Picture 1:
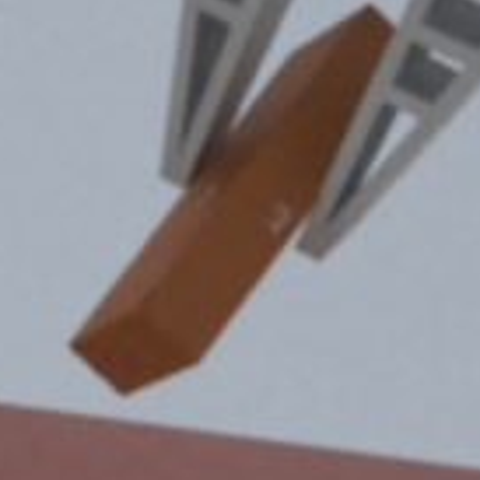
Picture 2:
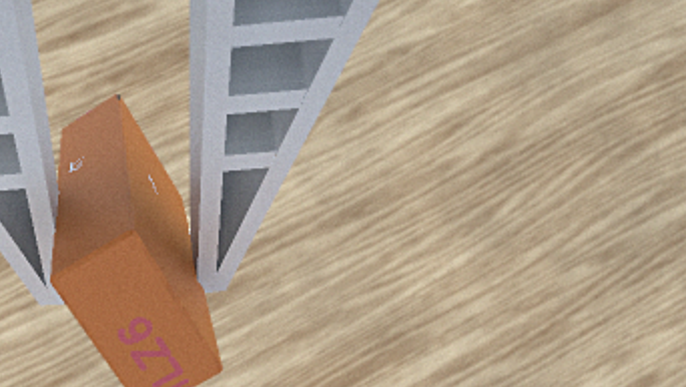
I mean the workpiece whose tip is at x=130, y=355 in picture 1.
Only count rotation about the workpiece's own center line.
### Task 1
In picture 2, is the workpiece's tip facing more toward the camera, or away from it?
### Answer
Away
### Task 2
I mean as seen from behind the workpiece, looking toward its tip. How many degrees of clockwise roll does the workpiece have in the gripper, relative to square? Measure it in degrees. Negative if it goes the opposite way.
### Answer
-27.4
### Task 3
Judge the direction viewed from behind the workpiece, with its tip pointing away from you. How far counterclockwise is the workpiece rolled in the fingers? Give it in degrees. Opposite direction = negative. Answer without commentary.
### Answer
27.4
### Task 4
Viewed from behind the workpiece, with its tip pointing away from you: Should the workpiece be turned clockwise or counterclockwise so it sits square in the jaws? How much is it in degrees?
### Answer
Clockwise, 27.4°
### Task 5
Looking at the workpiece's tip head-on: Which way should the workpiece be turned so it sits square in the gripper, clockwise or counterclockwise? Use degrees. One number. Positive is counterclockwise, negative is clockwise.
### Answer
27.4
